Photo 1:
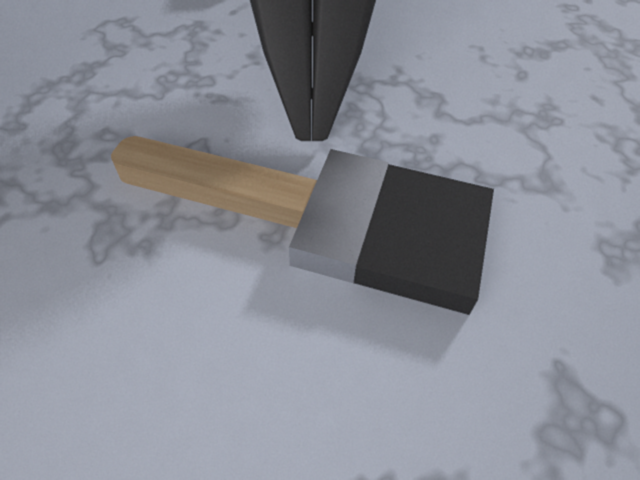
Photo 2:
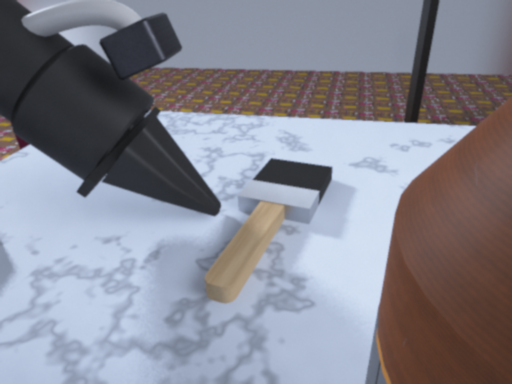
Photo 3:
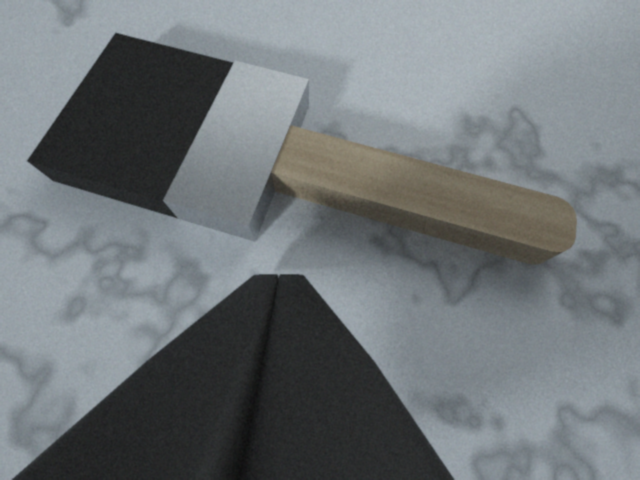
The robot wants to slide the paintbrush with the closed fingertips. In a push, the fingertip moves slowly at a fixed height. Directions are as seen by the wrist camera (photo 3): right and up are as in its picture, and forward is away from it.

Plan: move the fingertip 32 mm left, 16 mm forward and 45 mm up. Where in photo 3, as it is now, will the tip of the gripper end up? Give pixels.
(189, 138)

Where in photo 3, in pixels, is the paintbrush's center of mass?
(259, 152)

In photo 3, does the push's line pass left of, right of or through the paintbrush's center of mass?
Left of it

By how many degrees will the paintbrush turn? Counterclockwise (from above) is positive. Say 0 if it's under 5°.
-20

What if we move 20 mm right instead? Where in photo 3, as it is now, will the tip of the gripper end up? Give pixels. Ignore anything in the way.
(350, 278)

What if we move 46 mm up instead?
(279, 118)
